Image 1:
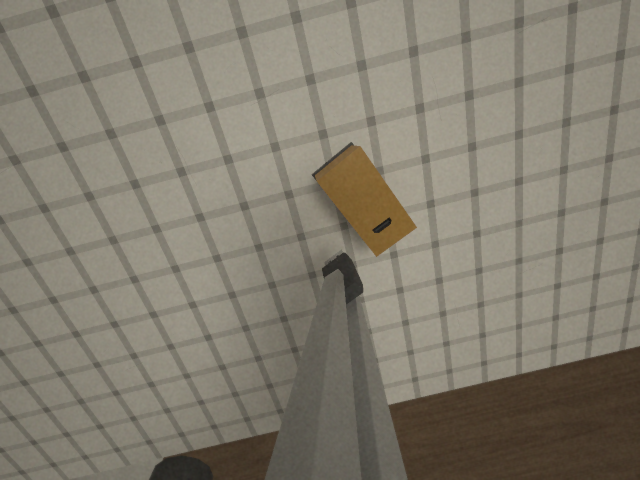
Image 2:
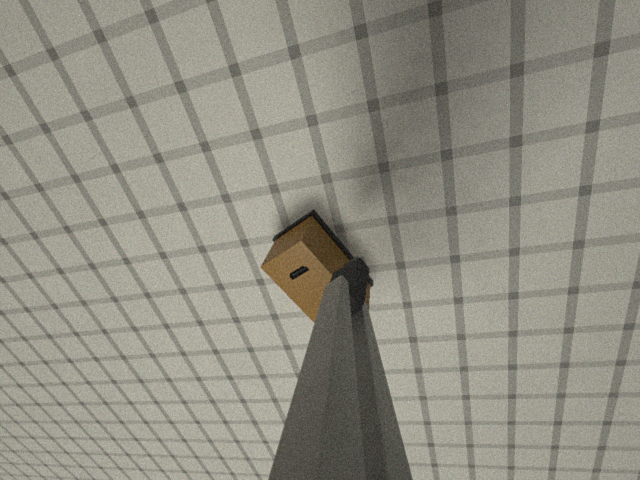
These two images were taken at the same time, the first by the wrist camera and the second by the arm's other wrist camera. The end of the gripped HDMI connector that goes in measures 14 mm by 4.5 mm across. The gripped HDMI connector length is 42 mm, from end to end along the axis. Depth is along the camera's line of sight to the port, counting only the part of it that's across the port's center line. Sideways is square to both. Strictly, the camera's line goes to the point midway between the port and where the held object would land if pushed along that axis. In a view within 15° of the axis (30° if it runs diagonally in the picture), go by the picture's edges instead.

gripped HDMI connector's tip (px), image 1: (334,258)
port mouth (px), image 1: (382,226)
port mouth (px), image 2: (298,272)
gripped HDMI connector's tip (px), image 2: (353,262)
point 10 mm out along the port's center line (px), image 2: (294,282)
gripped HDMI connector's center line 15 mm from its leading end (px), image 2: (349,277)
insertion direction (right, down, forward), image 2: [0.16, -0.49, 0.85]
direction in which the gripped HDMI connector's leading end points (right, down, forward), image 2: [0.21, -0.42, 0.88]
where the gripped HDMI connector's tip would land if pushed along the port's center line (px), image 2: (354,251)
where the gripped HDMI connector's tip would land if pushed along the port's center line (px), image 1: (332,251)
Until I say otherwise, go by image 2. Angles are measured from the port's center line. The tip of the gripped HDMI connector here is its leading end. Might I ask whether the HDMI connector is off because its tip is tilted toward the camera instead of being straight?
No
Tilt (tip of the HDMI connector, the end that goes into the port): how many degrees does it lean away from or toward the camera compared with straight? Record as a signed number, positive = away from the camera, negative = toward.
3.5°
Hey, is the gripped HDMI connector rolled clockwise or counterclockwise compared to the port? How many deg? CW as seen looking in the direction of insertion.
0.0 degrees
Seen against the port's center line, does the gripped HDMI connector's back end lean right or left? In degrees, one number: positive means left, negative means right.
+3.7
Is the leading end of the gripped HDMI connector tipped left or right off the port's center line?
right
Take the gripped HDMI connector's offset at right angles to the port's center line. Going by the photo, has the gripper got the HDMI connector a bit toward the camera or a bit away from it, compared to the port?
A bit toward the camera, 24.7 mm.
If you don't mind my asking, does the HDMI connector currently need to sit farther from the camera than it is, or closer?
farther
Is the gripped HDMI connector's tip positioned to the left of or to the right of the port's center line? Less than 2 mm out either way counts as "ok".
right
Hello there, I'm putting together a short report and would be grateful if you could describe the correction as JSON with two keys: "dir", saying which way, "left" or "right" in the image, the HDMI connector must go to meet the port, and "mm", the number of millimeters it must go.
{"dir": "left", "mm": 29.0}
